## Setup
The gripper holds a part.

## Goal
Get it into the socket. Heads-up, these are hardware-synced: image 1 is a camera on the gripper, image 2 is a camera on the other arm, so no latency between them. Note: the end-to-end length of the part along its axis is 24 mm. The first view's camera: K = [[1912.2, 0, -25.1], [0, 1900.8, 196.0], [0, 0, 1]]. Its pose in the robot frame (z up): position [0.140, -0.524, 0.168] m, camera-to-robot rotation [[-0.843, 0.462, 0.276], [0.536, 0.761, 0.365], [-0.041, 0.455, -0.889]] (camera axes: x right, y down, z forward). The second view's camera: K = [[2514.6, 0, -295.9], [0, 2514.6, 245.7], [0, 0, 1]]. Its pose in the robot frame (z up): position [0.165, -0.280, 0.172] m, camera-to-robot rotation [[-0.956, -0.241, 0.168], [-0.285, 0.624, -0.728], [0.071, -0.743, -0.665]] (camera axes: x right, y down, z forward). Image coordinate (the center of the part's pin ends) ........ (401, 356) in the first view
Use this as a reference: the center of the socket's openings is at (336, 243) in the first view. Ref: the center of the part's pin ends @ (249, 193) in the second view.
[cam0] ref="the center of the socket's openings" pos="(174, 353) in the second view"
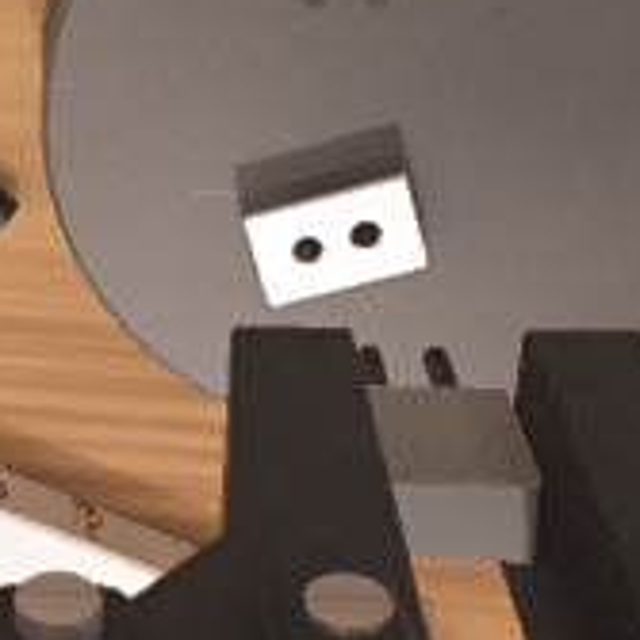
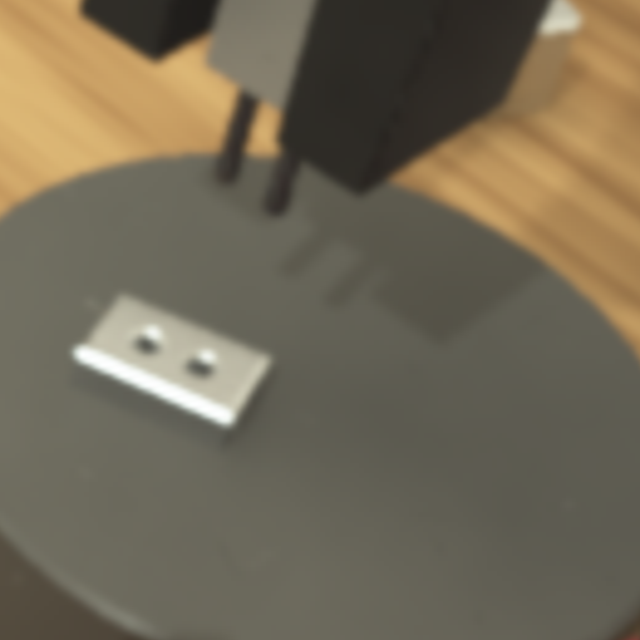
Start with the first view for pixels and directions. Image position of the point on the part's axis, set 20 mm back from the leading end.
(442, 492)

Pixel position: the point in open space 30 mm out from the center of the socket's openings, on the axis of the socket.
(389, 441)

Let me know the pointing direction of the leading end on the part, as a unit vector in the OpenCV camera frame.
[0.07, -0.38, 0.92]

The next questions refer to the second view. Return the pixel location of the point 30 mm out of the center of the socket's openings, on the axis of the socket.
(247, 81)

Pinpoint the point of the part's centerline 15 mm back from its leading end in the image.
(296, 39)

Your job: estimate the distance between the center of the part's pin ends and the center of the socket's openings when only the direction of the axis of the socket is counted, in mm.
19.6 mm

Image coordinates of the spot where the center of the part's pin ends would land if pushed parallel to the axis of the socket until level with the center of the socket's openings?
(200, 365)

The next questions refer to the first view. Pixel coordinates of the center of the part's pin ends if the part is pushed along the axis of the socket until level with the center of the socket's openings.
(365, 236)

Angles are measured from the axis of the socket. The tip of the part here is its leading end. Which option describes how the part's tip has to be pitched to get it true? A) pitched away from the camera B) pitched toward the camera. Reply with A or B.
B

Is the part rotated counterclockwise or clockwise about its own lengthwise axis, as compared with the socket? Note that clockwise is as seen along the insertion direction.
clockwise

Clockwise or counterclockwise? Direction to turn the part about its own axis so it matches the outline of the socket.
counterclockwise

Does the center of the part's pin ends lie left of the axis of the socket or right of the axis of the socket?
right
